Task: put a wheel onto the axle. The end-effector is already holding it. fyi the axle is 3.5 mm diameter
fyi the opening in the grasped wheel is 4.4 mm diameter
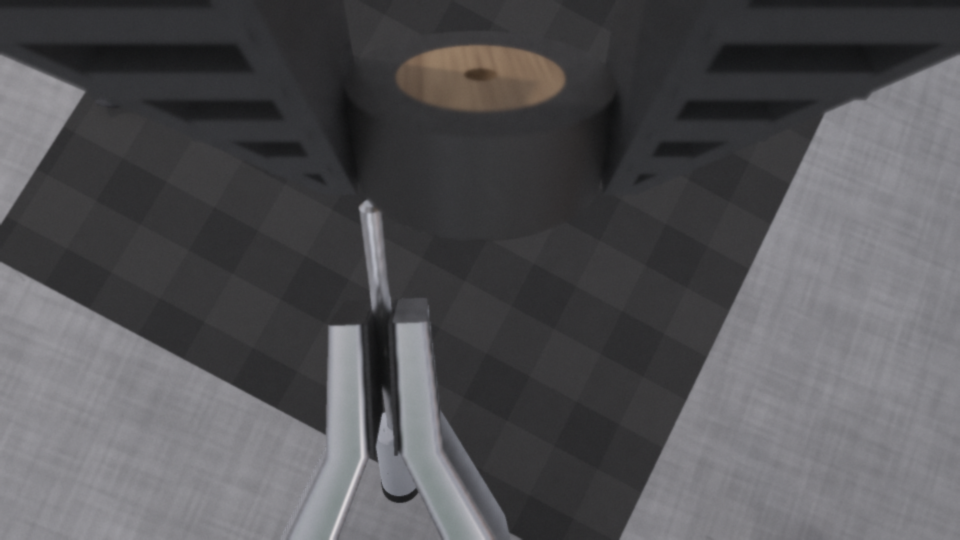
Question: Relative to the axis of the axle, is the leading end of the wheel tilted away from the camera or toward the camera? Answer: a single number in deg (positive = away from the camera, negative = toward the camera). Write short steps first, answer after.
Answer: Leading end at (479, 171)
10 mm back along its center line: (480, 108)
If it were straight, that would be at (481, 108)
The difference has a component of 0.0 px toward the camera
At about 3.18 px/mm, that's 0.0 / 3.18 = 0.0 mm
Its tail end leans asin(0.0 / 10) = 0° that way
Answer: 0
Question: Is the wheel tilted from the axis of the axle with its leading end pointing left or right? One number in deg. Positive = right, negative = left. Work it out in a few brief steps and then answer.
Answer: Leading end at (479, 171)
10 mm back along its center line: (480, 108)
If it were straight, that would be at (481, 108)
The difference has a component of 1.8 px left
At about 7.19 px/mm, that's 1.8 / 7.19 = 0.3 mm
Its tail end leans asin(0.3 / 10) = 2° that way, so its leading end points right
Answer: +2
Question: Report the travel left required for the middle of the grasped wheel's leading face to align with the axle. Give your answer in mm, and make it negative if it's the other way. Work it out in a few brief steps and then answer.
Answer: Leading end at (479, 171), axle at (369, 203)
Gap along the axis ≈ 6.4 mm
Pushed straight on, it lands at (478, 207)
Its miss has a component of 107.9 px right
Scale that way ≈ 6.39 px/mm
Offset = 107.9 / 6.39 = 16.9 mm
Answer: +16.9
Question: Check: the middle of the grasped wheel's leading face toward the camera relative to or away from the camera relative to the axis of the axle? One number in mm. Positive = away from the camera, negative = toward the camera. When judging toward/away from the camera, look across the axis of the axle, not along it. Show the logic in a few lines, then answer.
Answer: Leading end at (479, 171), axle at (369, 203)
Gap along the axis ≈ 6.4 mm
Pushed straight on, it lands at (478, 207)
Its miss has a component of 6.6 px toward the camera
Scale that way ≈ 3.57 px/mm
Offset = 6.6 / 3.57 = 1.8 mm
Answer: -1.8
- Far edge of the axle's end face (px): (370, 199)
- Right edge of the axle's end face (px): (376, 203)
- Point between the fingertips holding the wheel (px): (480, 159)
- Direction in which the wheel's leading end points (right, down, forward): [-0.01, 0.76, 0.65]
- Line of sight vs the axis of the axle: 57°
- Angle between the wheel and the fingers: 20°
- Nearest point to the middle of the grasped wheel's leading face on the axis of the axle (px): (365, 167)
